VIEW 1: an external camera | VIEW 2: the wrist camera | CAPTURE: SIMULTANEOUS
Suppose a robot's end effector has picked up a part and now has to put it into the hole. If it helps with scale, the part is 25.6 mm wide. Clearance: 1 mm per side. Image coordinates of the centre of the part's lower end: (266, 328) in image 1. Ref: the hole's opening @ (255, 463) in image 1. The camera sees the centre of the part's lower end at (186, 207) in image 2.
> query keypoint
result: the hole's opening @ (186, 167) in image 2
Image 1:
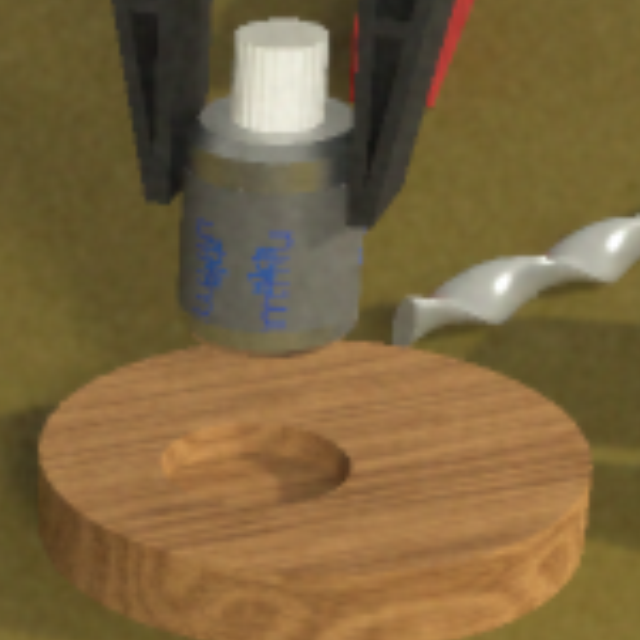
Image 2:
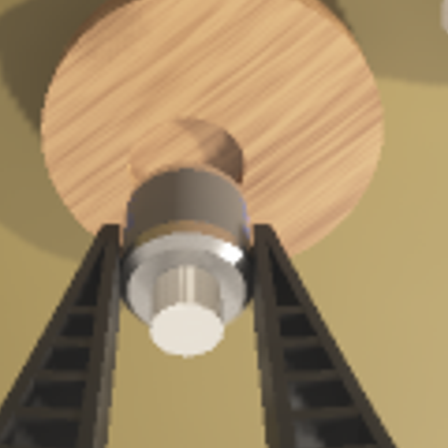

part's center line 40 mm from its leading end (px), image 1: (280, 62)
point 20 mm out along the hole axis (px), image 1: (261, 338)
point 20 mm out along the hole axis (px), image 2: (186, 211)
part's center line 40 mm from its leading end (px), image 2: (186, 317)
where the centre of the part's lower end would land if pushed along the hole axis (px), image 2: (186, 161)
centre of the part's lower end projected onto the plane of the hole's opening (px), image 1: (259, 458)
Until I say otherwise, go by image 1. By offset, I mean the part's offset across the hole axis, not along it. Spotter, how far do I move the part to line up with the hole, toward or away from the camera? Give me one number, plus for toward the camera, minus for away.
+1.6 mm
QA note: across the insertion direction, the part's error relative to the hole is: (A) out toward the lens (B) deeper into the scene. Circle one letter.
B
